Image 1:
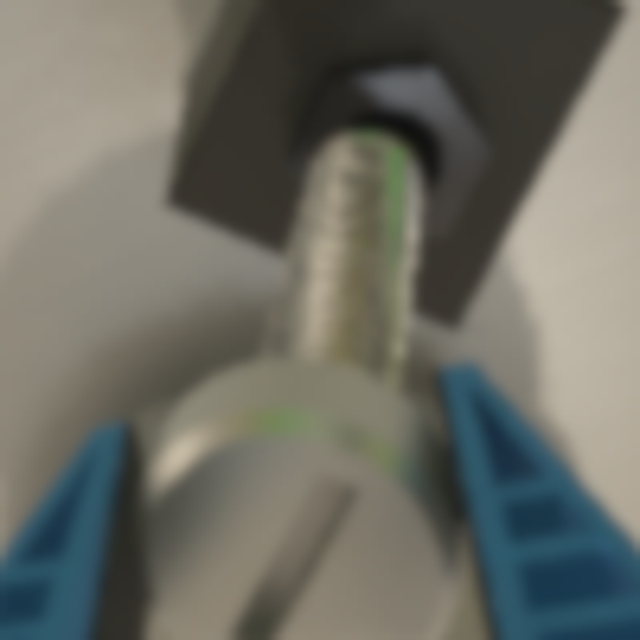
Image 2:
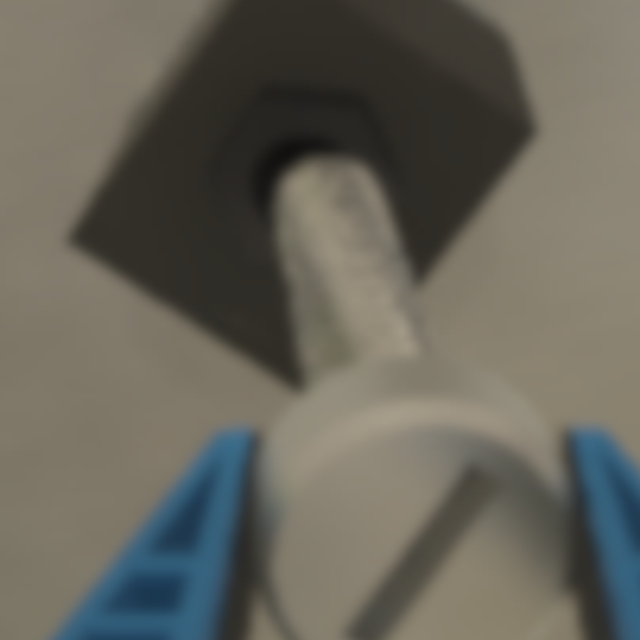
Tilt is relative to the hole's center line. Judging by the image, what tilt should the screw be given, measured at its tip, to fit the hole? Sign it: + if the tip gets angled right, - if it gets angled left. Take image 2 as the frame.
7.8°
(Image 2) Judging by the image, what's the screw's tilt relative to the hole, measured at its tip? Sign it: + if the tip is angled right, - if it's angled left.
-7.8°
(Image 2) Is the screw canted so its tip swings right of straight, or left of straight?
Left
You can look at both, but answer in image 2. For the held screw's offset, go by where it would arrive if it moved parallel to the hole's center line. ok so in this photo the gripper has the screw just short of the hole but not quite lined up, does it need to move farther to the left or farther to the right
farther to the left
